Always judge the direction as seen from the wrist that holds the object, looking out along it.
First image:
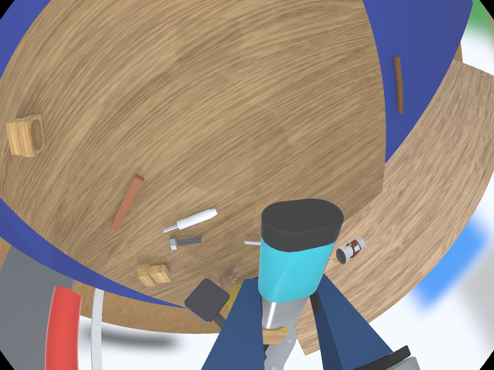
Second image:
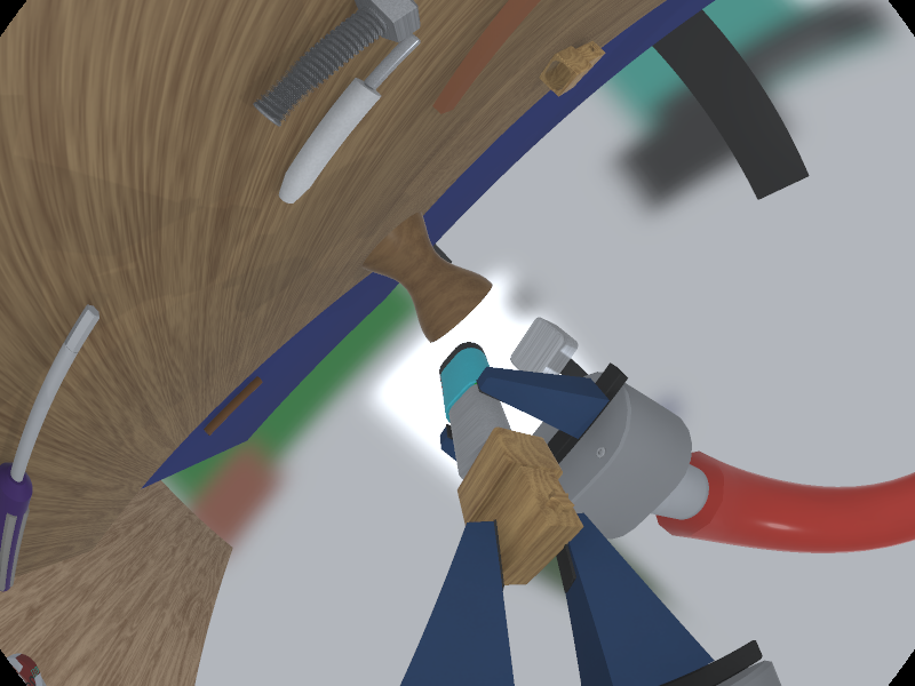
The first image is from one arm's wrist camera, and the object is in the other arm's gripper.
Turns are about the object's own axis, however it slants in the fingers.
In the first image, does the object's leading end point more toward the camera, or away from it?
toward

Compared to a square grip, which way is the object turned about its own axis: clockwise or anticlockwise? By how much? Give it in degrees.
clockwise, 24°

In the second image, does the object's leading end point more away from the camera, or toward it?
away
